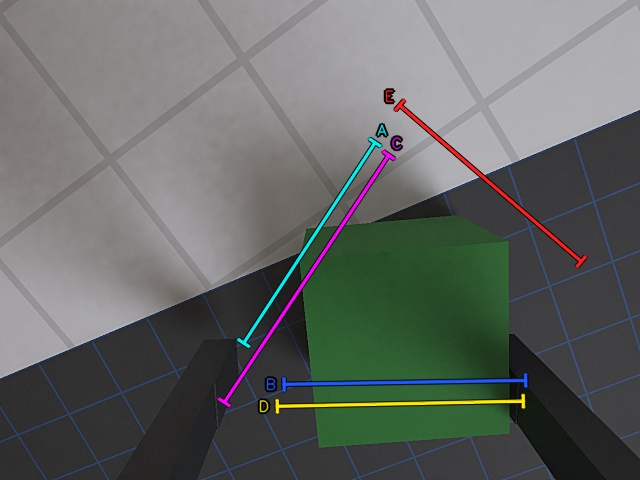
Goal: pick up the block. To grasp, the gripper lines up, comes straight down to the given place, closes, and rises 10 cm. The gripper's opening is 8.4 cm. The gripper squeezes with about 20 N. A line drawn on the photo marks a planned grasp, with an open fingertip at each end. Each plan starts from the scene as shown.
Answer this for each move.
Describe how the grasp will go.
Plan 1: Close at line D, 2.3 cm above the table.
It's held firmly, and lifts cleanly.
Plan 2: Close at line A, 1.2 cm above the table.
It slips out as the fingers close.
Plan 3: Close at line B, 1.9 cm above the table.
It's held firmly, and lifts cleanly.
